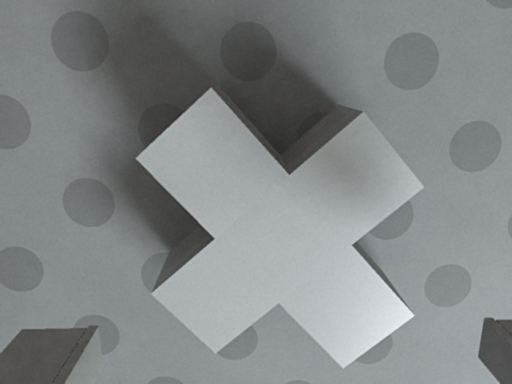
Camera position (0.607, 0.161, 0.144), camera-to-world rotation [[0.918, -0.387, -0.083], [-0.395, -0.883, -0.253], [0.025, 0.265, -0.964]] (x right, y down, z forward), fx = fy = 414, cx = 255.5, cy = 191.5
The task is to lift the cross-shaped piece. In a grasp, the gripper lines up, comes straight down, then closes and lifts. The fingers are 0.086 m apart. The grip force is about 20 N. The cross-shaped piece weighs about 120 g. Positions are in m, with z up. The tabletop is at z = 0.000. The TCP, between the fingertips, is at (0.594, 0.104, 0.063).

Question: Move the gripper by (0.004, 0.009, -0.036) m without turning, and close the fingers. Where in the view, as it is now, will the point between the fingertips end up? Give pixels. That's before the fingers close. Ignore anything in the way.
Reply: (281, 238)

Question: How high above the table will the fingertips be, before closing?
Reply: 0.027 m

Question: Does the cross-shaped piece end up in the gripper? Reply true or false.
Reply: true
